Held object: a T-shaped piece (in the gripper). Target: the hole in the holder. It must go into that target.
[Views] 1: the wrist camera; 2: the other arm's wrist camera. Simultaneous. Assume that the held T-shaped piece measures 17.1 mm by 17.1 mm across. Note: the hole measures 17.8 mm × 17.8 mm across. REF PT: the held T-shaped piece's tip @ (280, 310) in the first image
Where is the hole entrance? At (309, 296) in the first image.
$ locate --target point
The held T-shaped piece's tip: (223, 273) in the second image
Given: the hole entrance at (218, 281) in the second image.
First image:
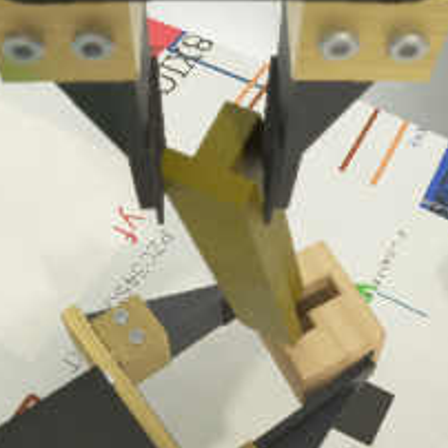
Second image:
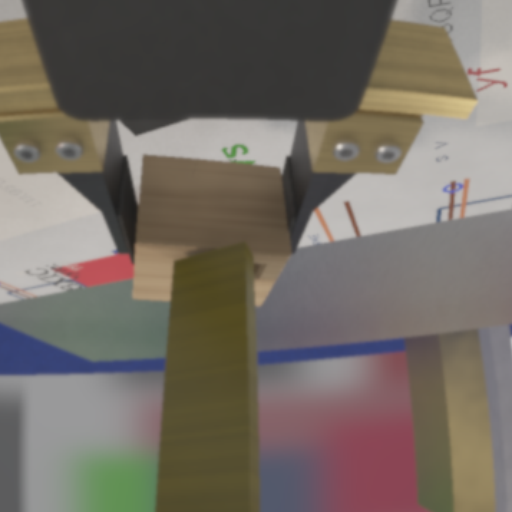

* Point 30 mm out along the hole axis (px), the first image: (311, 248)
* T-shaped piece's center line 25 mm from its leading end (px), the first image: (270, 283)
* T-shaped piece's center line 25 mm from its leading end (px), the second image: (222, 371)
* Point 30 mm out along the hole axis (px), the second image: (222, 398)
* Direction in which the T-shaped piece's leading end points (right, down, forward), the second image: [0.03, -0.79, 0.61]
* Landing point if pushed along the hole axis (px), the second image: (223, 260)
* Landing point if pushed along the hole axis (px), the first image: (280, 314)
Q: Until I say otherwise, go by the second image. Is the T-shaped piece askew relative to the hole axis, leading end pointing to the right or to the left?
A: Right
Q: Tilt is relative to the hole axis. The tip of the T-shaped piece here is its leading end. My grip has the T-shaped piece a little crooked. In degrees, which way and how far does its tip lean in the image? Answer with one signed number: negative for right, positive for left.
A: -2°
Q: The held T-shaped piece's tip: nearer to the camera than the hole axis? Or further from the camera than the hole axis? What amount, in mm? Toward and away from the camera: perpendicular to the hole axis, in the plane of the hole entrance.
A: 10.0 mm nearer
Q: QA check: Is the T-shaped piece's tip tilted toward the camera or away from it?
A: The tip is tilted 9° away from the camera.
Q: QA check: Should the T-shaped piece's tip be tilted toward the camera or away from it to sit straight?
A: The tip should be tilted 9° toward the camera.
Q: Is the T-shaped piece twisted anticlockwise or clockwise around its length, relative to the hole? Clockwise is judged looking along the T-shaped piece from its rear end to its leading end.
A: Anticlockwise
